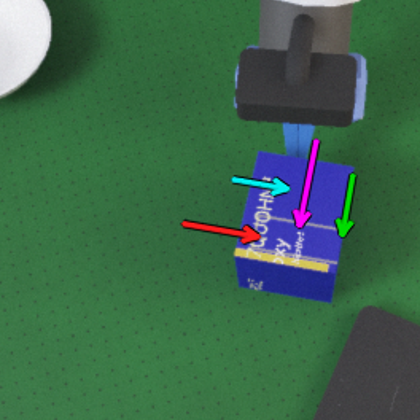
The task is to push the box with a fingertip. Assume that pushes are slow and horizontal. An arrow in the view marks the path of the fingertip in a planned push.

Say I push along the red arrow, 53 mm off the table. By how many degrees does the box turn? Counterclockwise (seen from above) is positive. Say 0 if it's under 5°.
7

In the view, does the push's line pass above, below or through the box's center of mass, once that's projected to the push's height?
Below it

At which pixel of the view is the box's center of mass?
[295, 228]

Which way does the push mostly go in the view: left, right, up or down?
right

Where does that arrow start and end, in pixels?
From [184, 223] to [257, 236]
